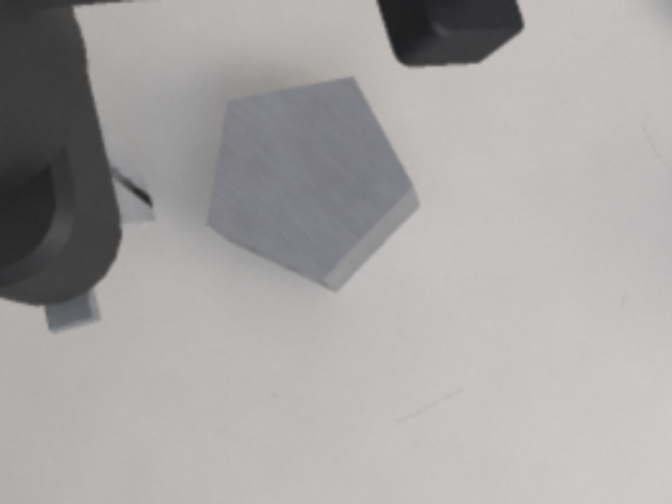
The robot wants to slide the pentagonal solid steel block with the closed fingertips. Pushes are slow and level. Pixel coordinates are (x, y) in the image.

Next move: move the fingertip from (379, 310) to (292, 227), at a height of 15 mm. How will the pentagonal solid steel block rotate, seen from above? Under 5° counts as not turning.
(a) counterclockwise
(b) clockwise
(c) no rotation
b
